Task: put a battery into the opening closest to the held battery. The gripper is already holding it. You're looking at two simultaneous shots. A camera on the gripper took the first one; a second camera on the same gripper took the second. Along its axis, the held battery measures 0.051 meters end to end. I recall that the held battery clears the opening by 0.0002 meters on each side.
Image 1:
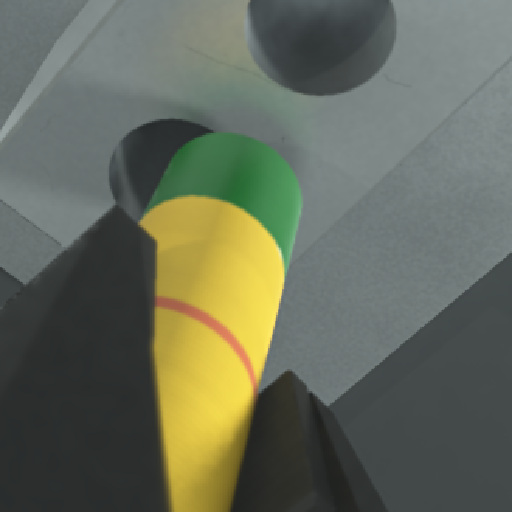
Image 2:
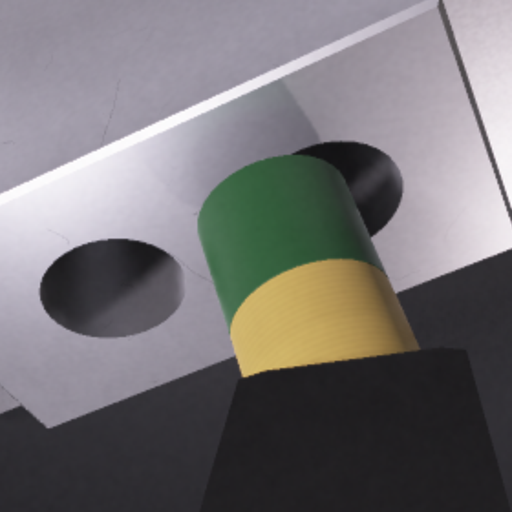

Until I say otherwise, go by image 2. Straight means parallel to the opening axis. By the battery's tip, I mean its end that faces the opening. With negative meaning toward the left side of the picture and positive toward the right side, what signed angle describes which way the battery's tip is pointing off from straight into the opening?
-5°
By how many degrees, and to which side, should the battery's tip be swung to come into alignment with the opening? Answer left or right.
5 degrees, right
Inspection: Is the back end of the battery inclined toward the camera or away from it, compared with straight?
The back end is inclined 5° away from the camera.
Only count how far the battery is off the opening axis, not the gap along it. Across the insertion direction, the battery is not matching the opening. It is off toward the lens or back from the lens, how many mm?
Toward the lens, 4 mm.
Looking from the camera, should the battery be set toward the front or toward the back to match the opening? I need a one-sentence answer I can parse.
It should be set toward the back.
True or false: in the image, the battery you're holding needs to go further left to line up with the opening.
False
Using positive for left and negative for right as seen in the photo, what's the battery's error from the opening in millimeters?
+5 mm
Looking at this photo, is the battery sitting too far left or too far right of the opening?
It's sitting too far left.
